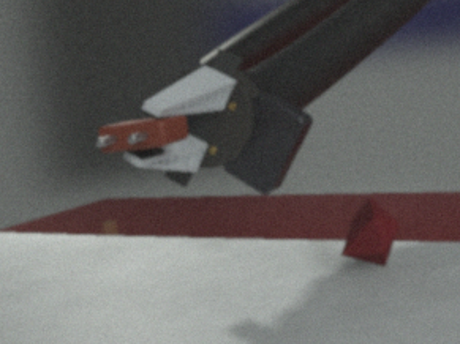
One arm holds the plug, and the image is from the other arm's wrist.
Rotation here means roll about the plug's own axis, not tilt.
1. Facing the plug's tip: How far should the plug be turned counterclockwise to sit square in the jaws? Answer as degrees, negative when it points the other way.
-31.4

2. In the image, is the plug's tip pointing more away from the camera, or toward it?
toward

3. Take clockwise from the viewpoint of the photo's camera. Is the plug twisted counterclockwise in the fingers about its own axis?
yes
